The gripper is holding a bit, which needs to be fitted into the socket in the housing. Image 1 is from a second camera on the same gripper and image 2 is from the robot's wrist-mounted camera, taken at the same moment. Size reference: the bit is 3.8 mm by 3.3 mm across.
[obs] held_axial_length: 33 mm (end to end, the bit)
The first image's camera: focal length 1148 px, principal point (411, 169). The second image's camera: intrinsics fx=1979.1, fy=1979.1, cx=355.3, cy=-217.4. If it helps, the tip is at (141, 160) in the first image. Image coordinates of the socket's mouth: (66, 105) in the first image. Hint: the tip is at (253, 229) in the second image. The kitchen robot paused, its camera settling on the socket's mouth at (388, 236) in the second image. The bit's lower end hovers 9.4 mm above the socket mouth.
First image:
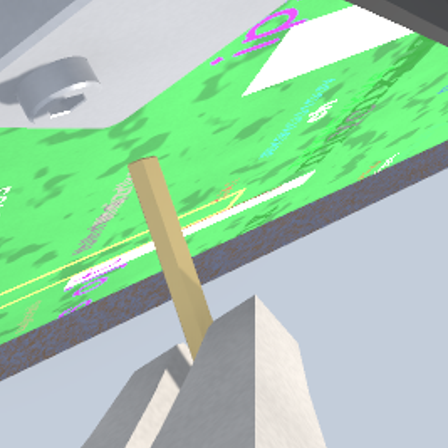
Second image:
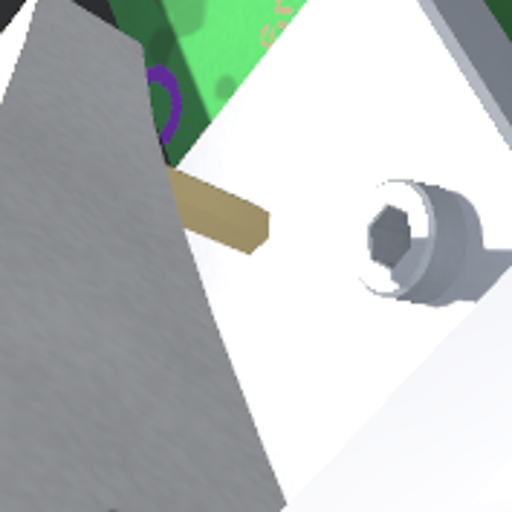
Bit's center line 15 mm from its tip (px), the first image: (185, 290)
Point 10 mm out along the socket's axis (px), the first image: (109, 183)
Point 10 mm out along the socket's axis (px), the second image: (286, 215)
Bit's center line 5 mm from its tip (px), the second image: (207, 210)
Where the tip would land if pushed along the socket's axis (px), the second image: (348, 248)
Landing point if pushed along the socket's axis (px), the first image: (101, 88)

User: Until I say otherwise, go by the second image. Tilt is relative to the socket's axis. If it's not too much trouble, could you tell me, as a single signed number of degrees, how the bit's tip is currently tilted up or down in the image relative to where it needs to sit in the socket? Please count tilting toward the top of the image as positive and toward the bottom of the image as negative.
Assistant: -8°

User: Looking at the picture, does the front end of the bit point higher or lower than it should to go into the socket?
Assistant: lower

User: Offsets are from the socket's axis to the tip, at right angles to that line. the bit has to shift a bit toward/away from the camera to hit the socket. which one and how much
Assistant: toward, 4 mm

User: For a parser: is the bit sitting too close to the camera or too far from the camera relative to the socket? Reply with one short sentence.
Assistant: It is too far from the camera.

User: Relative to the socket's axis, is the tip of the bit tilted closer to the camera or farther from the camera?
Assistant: Farther

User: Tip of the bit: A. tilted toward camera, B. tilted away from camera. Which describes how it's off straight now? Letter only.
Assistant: B

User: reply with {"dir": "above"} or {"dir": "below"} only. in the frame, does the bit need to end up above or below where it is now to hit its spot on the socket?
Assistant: {"dir": "above"}

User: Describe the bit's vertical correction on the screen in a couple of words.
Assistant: Move it up
